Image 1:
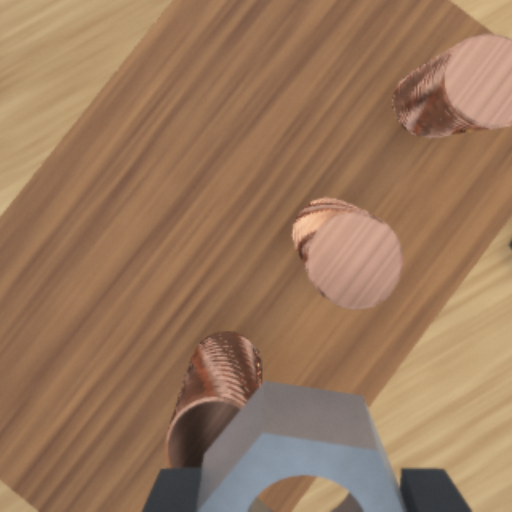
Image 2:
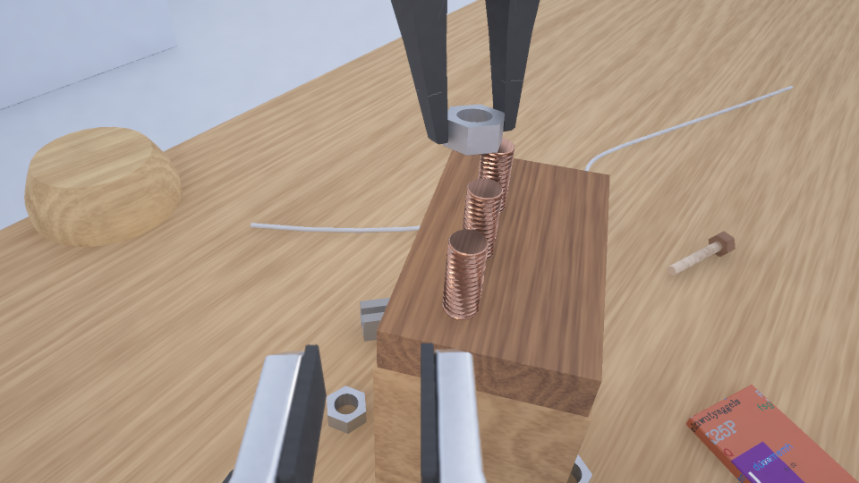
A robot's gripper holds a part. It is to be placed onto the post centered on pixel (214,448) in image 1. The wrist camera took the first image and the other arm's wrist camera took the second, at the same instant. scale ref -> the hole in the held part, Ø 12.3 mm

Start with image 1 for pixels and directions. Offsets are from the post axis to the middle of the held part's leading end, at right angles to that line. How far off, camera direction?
1.2 mm too far from the camera.
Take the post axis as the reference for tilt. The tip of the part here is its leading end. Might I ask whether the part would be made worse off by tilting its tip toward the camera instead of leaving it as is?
Yes
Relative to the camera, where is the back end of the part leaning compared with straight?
Away from the camera
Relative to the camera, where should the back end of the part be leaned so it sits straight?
Toward the camera
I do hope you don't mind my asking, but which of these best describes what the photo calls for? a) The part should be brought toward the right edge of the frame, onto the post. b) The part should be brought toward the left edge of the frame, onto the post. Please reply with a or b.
b
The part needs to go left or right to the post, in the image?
Left
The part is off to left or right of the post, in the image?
Right
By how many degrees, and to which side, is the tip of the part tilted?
1.9° to the right
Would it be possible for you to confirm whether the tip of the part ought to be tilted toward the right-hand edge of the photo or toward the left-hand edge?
It ought to be tilted toward the left-hand edge.
